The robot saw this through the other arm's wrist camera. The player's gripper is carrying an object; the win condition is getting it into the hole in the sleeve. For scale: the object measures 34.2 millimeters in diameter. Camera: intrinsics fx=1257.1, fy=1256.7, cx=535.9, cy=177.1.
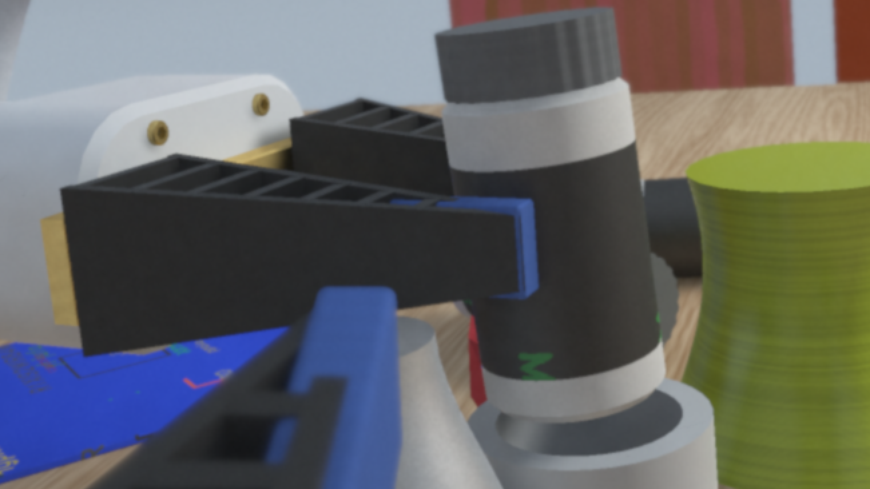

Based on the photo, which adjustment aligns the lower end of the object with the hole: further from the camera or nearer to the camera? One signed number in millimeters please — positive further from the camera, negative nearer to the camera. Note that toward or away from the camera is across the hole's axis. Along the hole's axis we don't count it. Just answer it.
1.4
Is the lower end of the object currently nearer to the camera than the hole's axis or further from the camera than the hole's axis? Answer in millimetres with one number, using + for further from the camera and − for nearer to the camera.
-1.4
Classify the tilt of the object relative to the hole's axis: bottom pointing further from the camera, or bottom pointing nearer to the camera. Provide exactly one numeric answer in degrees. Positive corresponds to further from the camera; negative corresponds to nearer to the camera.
-1
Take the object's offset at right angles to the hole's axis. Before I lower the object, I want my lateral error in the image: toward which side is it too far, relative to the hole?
The left.
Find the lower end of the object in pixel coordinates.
(577, 391)
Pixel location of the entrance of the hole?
(588, 416)
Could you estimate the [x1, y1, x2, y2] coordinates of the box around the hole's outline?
[496, 382, 683, 456]
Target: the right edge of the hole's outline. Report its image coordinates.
(682, 409)
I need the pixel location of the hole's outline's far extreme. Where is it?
(585, 382)
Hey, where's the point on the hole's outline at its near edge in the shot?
(592, 455)
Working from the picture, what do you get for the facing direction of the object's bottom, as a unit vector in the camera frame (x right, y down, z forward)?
[0.14, 0.97, 0.19]
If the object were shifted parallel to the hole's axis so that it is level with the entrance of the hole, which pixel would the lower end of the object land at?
(579, 420)
